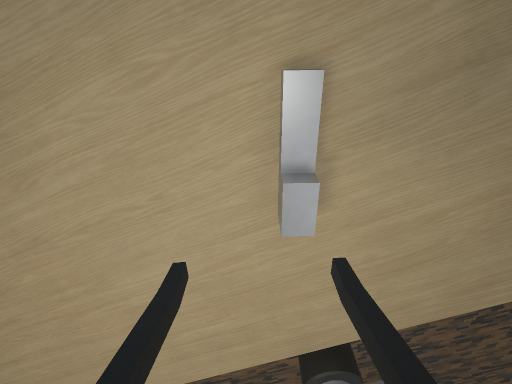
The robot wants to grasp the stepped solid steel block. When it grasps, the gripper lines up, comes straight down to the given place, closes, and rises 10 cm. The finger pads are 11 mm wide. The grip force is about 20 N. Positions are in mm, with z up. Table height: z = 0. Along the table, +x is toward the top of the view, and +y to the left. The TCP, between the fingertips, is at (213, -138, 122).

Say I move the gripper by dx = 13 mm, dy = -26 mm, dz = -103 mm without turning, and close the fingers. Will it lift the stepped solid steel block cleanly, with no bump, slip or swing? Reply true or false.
true

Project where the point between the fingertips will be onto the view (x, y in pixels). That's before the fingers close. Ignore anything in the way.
(287, 172)
